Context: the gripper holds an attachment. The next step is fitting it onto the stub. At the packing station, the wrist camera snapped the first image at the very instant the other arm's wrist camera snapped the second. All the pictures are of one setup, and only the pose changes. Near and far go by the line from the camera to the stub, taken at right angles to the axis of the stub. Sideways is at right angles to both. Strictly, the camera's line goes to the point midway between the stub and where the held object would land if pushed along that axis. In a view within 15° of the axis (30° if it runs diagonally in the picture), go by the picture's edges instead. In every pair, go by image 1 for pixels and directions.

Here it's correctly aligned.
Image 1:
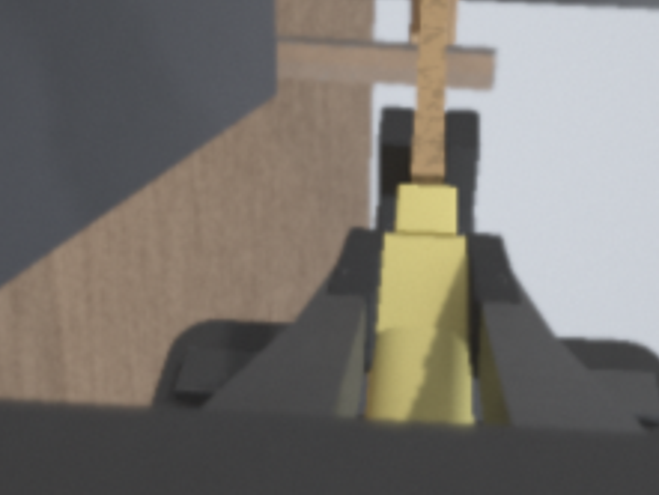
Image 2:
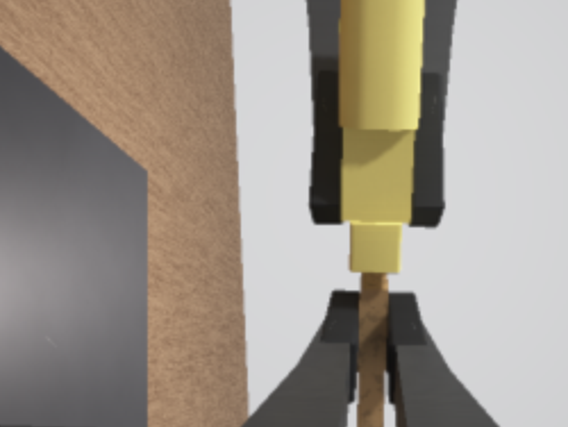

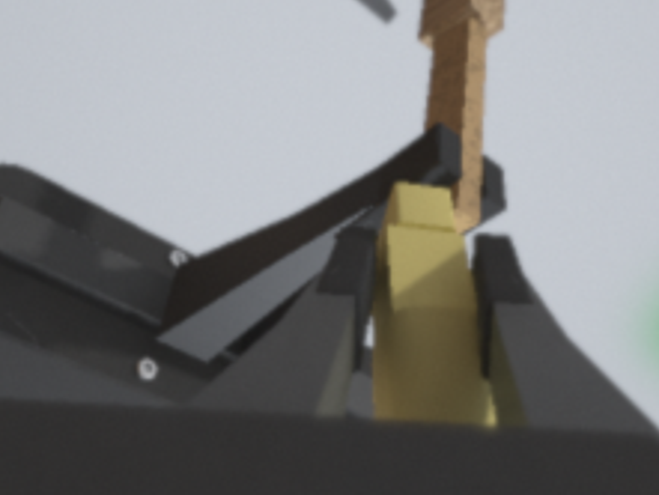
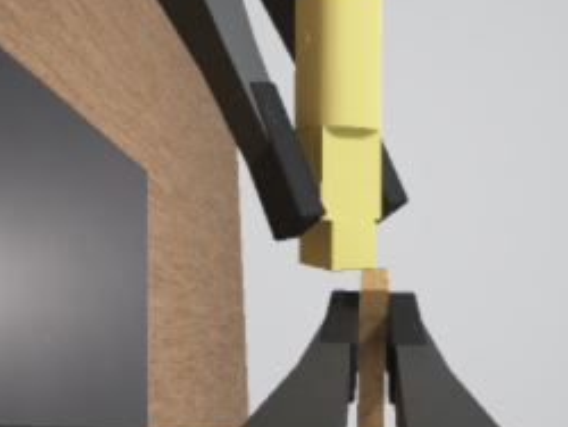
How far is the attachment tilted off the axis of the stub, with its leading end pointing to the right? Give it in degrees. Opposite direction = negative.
-9
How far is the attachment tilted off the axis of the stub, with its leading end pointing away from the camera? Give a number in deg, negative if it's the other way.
+12
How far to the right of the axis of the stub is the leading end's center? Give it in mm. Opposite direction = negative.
-6.7
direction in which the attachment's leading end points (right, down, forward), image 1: [-0.06, -0.60, 0.80]

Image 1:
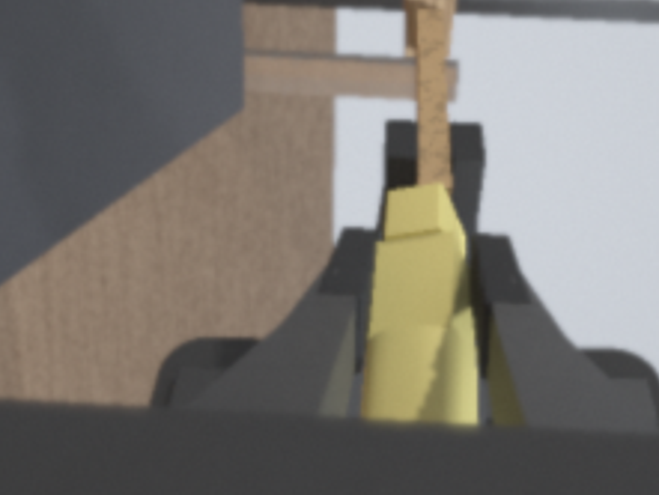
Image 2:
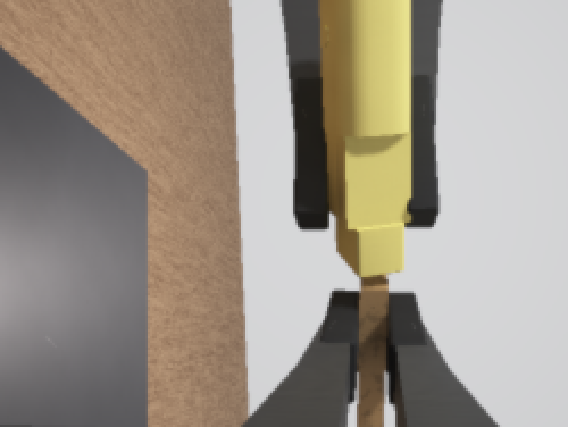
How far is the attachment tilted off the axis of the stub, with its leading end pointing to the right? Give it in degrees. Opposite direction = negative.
+2
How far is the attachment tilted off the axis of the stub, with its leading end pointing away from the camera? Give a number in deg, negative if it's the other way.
-1
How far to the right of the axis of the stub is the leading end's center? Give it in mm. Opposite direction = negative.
-1.2
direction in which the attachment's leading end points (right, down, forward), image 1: [0.05, -0.71, 0.71]

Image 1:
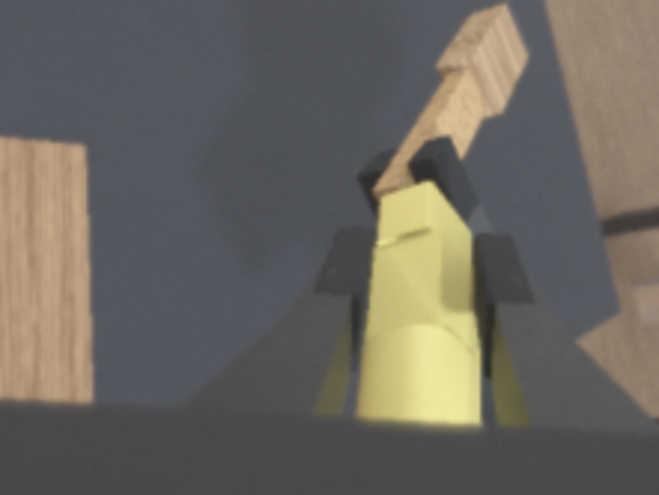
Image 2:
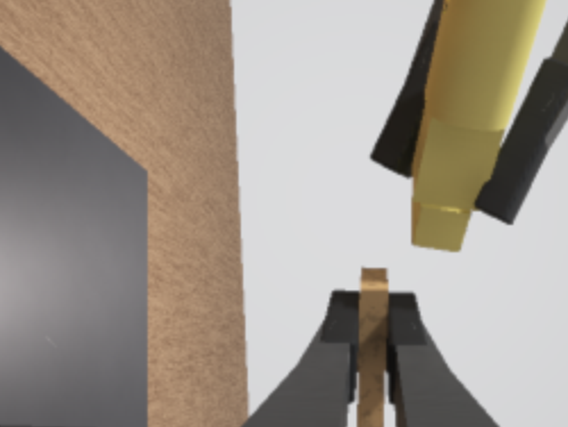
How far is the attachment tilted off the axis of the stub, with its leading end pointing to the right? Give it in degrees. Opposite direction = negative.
-20
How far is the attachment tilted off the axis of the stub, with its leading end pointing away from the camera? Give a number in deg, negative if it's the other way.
-8
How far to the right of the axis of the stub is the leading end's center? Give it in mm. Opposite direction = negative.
+5.4
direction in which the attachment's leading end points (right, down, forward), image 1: [0.05, -0.71, 0.71]

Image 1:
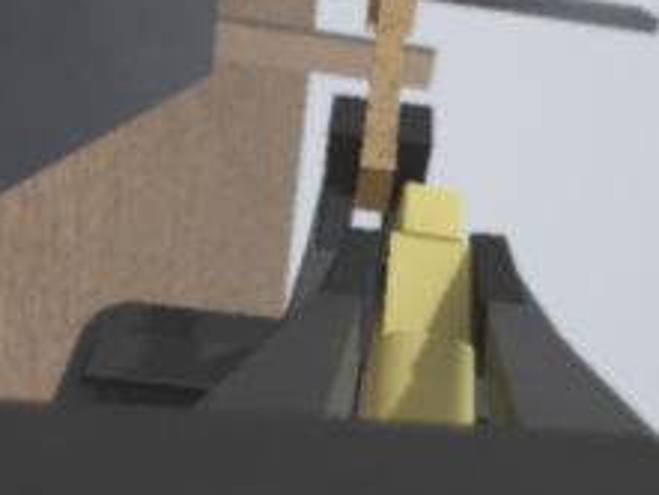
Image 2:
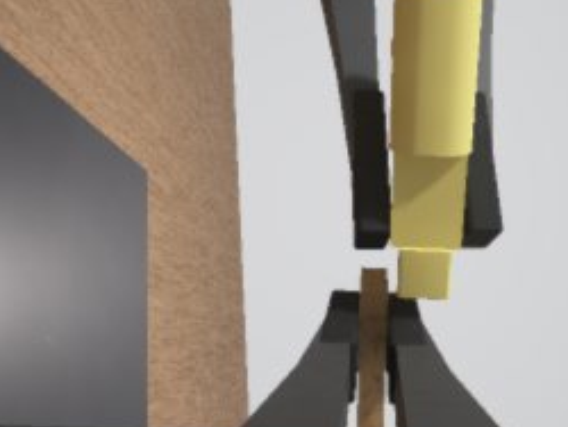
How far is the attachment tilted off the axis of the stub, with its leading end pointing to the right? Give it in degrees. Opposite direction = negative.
0
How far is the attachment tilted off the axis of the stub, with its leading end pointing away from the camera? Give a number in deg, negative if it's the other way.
-2
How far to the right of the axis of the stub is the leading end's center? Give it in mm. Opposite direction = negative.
+10.1
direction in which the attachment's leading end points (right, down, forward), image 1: [0.06, -0.73, 0.68]
